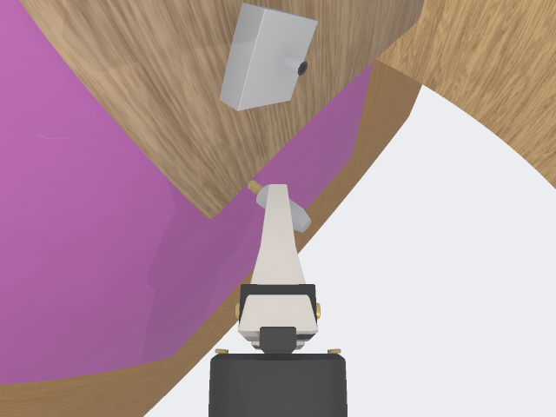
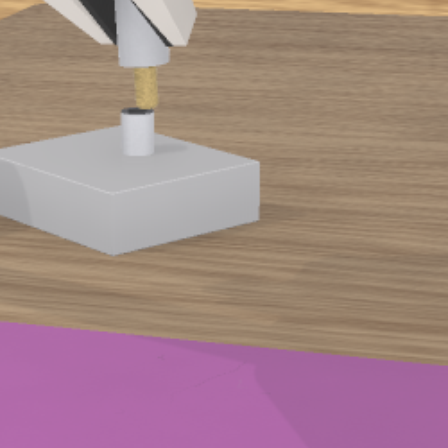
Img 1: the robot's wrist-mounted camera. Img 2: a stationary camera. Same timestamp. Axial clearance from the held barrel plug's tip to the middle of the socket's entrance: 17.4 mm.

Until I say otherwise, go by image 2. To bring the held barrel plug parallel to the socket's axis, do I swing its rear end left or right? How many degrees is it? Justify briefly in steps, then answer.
Tip at (147, 107)
20 mm back along its center line: (141, 25)
If it were straight, that would be at (147, 25)
The difference has a component of 5.3 px left
At about 4.19 px/mm, that's 5.3 / 4.19 = 1.3 mm
Its rear end leans asin(1.3 / 20) = 4° that way, so its tip points right
So: 4° right
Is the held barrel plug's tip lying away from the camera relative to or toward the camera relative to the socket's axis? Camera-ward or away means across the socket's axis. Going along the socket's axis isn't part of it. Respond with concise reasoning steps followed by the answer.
Image 2: tip at (147, 107), socket at (137, 111)
Image 1: tip at (249, 183), socket at (302, 68)
Let g be the gap along the axis, d the offset away from image 2's camera, and s the offset to the right in image 2
s ≈ 2.7 mm
In image 2 it looks 0.8 mm out along the axis: 0.98 g + 0.22 d = 0.8
In image 1 it looks 68.3 mm across the axis (down is positive): -0.91 d + 0.42 s = 68.3
Solving: g = 17.4 mm, d = -73.8 mm
So: Toward
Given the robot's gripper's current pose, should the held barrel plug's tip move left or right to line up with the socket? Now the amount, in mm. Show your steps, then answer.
Tip at (147, 107), socket at (137, 111)
Gap along the axis ≈ 17.4 mm
Pushed straight in, it lands at (148, 177)
Its miss has a component of 10.2 px right
Scale that way ≈ 3.78 px/mm
Offset = 10.2 / 3.78 = 2.7 mm
So: 2.7 mm left
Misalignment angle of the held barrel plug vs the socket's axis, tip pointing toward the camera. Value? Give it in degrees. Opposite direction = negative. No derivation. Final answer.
1
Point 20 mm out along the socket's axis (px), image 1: (330, 82)
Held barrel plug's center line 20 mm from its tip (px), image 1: (276, 203)
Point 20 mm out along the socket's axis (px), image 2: (136, 41)
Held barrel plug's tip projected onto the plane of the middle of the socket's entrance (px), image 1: (229, 167)
